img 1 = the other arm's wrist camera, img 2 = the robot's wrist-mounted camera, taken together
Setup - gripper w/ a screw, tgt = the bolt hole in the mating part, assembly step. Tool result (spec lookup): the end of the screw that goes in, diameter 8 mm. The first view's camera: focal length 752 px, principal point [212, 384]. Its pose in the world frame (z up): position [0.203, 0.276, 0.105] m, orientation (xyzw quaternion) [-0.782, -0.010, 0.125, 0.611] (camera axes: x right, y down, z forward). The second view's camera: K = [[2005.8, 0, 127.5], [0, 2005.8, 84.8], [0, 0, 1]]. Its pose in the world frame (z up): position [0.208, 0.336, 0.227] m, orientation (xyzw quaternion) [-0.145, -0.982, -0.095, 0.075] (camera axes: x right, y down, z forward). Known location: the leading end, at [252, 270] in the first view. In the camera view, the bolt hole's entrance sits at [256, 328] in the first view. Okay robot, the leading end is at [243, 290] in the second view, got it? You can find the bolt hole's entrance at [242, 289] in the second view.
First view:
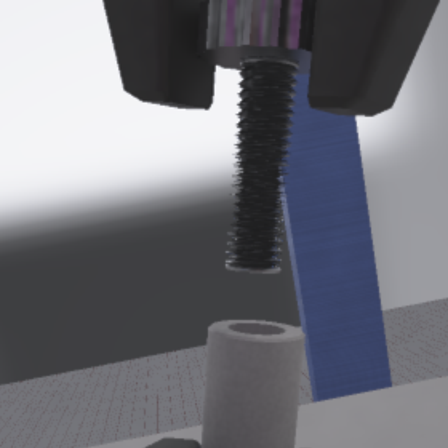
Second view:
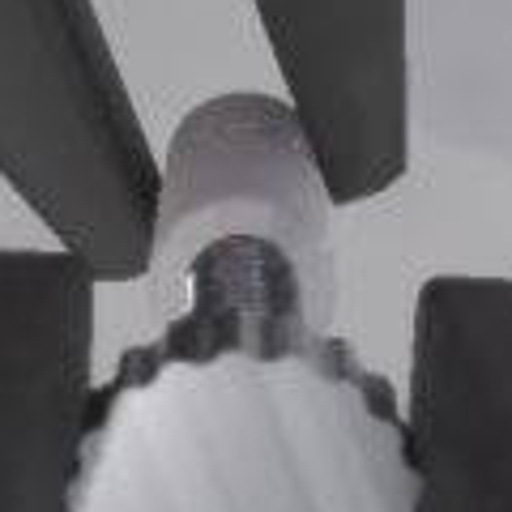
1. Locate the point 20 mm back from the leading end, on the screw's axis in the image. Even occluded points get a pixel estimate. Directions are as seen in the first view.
[265, 118]

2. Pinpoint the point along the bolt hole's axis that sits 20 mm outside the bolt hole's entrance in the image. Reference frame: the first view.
[267, 186]

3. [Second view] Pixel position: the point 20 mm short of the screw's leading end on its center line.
[243, 413]

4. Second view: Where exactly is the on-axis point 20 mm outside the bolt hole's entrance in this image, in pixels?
[239, 393]

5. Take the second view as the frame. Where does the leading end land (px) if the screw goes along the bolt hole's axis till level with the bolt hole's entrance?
[244, 250]

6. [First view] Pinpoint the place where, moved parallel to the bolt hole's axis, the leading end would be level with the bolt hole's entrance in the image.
[248, 331]

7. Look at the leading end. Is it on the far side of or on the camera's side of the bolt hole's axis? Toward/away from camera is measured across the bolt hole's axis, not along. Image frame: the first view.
camera's side

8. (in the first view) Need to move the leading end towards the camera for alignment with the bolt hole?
no

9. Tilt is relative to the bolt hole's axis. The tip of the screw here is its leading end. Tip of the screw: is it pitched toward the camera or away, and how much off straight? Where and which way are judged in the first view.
Toward, 2.2°

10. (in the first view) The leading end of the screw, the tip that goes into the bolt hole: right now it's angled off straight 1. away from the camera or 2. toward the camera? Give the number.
2

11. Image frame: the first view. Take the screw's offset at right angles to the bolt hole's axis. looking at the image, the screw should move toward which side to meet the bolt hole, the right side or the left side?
the right side

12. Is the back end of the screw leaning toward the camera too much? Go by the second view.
No

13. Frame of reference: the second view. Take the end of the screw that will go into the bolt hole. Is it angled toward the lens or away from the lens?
Toward the lens
